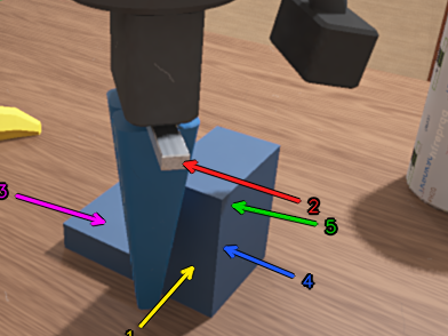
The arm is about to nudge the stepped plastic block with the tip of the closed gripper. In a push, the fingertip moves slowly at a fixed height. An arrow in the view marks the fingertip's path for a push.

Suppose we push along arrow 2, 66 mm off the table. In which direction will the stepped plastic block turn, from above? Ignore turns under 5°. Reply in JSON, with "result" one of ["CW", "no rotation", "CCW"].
{"result": "CW"}
